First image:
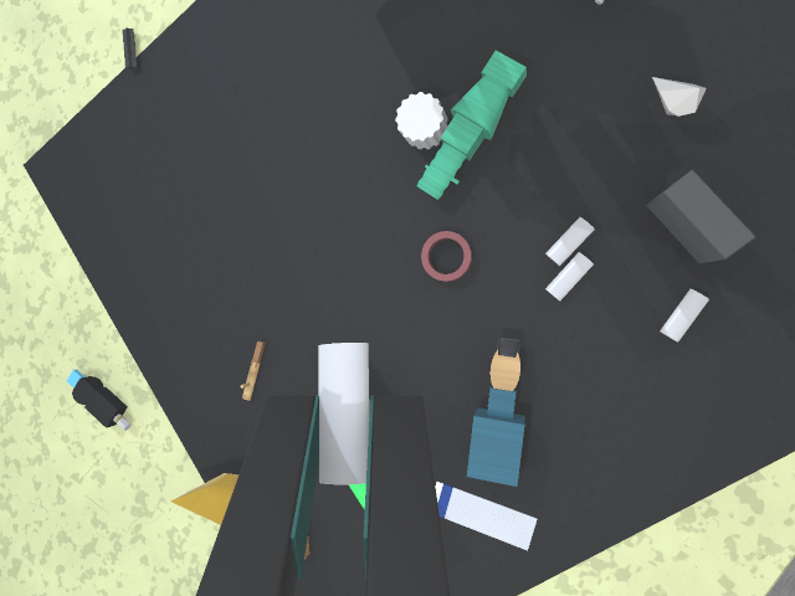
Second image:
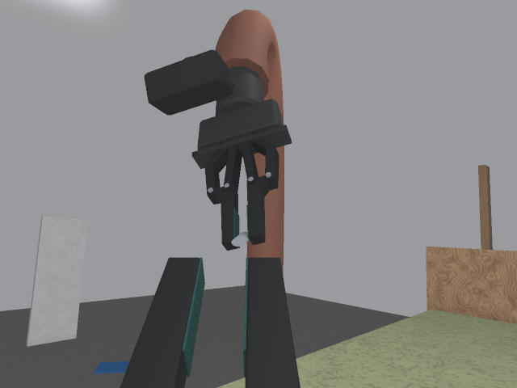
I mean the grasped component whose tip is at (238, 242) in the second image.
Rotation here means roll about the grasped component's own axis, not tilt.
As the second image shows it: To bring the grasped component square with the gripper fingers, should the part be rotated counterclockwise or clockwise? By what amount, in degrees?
counterclockwise, 15 degrees
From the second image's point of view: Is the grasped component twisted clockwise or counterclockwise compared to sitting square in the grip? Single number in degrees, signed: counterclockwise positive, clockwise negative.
-15
